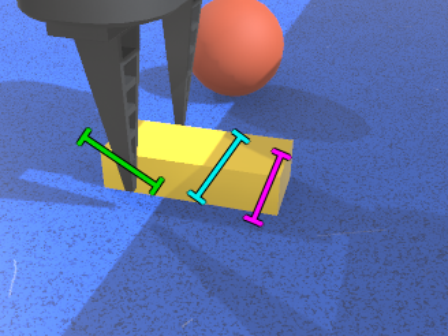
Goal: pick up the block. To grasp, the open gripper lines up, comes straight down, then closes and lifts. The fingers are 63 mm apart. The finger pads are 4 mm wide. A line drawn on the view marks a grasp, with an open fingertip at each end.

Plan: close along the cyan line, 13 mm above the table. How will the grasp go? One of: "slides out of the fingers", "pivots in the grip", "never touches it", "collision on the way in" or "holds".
holds
